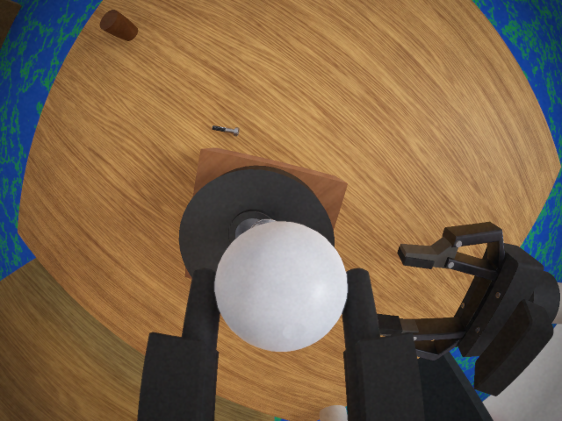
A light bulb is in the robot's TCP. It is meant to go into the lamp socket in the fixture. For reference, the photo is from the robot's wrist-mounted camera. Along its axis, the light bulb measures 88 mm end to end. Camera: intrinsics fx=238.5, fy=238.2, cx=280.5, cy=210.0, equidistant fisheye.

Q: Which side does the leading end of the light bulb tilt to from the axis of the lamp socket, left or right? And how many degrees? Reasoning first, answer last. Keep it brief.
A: Leading end at (266, 236)
50 mm back along its center line: (277, 275)
If it were straight, that would be at (260, 275)
The difference has a component of 16.5 px right
At about 2.11 px/mm, that's 16.5 / 2.11 = 7.8 mm
Its back end leans asin(7.8 / 50) = 9° that way, so its leading end points left
Answer: Left, 9 degrees

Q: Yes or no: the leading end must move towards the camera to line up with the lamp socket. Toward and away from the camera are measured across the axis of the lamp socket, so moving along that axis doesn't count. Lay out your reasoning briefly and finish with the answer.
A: Leading end at (266, 236), lamp socket at (253, 236)
Gap along the axis ≈ 13.2 mm
Pushed straight in, it lands at (267, 229)
Its miss has a component of 9.8 px towards the camera
Scale that way ≈ 1.28 px/mm
Offset = 9.8 / 1.28 = 7.7 mm
Answer: No

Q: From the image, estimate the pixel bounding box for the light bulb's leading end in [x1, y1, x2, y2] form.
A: [249, 219, 284, 252]

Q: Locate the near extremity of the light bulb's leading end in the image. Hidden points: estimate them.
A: (270, 219)

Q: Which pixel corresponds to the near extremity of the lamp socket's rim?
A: (257, 219)

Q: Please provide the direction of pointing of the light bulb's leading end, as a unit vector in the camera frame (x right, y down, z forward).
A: [-0.16, -0.28, 0.95]

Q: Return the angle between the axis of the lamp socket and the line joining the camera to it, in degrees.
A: 23 degrees

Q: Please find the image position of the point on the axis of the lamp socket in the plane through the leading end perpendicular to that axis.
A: (251, 243)
